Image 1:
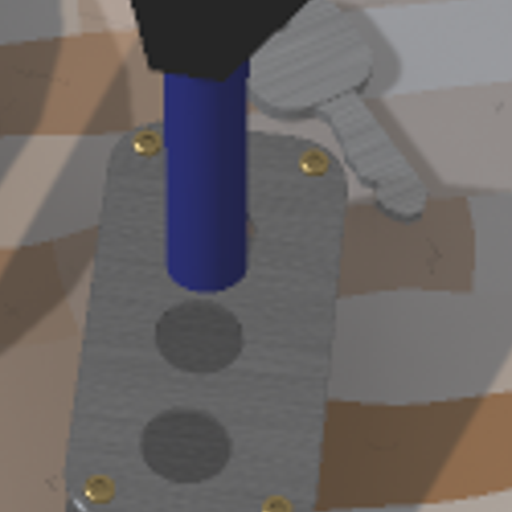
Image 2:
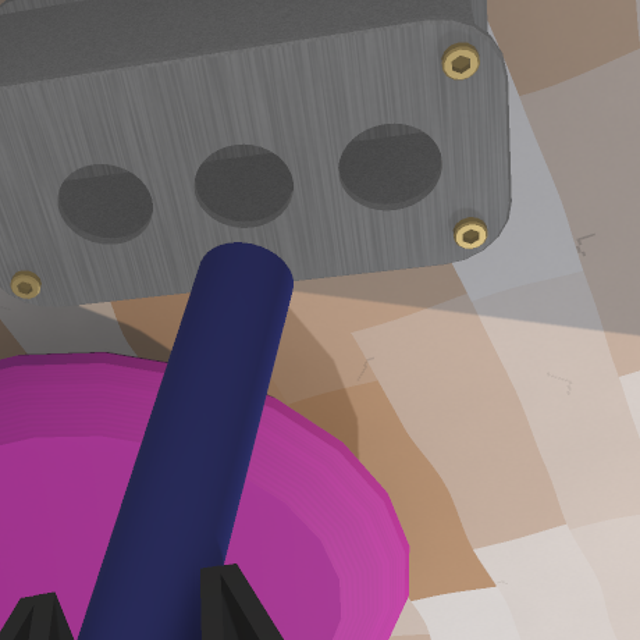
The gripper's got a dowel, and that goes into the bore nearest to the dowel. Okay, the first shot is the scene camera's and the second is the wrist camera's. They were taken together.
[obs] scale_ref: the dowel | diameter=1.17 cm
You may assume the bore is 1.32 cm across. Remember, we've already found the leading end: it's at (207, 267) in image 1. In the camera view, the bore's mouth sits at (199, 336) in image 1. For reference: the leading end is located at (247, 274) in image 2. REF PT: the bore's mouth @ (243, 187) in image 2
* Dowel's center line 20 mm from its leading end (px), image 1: (206, 165)
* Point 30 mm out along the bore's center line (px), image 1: (212, 215)
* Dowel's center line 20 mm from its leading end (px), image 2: (211, 397)
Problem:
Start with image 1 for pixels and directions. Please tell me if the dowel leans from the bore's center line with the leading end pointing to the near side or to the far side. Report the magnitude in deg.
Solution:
Near side, 10°
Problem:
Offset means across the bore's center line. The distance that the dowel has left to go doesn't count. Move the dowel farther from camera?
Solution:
Yes
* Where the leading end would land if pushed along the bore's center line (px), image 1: (198, 344)
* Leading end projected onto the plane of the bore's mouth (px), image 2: (253, 185)
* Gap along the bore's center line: 19.2 mm
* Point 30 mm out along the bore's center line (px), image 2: (231, 332)
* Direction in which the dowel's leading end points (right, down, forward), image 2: [0.25, -0.74, 0.62]
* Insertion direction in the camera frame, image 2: [0.11, -0.67, 0.73]
